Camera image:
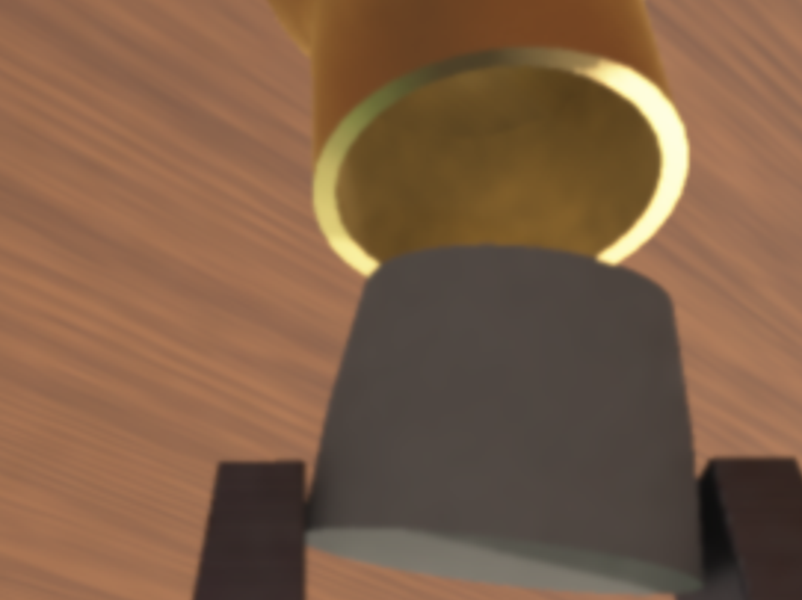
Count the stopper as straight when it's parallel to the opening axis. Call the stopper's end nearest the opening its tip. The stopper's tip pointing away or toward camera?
toward

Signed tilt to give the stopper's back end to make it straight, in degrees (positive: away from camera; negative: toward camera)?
-17°

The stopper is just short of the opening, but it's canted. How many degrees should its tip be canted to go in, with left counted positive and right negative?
+12°

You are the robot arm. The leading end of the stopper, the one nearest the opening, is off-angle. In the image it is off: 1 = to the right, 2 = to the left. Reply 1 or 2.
1
